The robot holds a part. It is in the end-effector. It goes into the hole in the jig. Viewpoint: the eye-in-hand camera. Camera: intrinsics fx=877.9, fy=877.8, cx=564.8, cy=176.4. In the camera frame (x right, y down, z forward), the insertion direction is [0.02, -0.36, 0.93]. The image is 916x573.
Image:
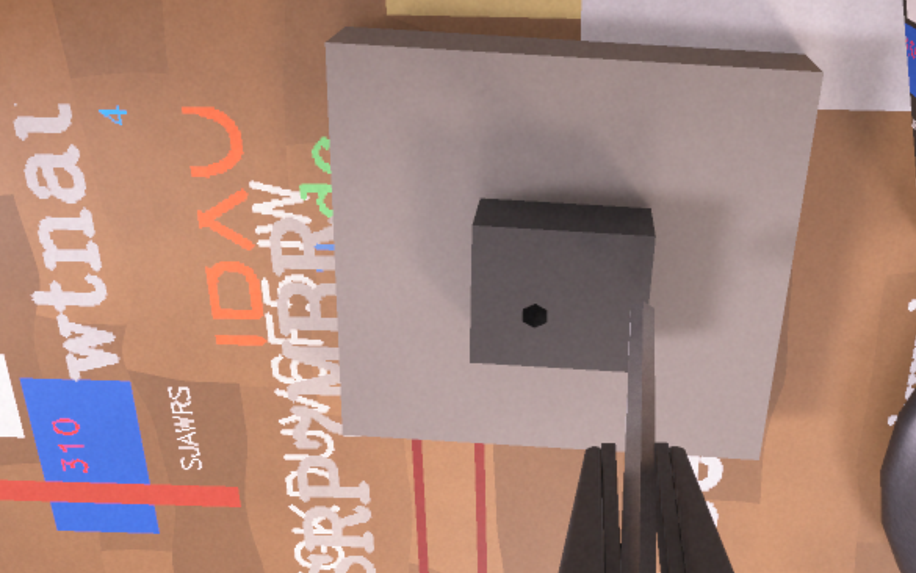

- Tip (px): [642, 312]
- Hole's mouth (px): [534, 315]
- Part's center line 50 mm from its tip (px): [638, 520]
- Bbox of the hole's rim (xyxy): [522, 304, 547, 327]
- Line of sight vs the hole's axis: 30 degrees
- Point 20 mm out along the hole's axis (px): [528, 377]
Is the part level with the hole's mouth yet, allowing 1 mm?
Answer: No
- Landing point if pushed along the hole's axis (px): [639, 291]
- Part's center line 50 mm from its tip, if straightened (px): [665, 517]
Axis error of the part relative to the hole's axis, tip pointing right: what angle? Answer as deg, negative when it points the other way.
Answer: +4
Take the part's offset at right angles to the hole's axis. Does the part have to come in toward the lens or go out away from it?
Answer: out
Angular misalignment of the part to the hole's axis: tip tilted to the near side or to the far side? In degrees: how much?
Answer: Near side, 1 degree
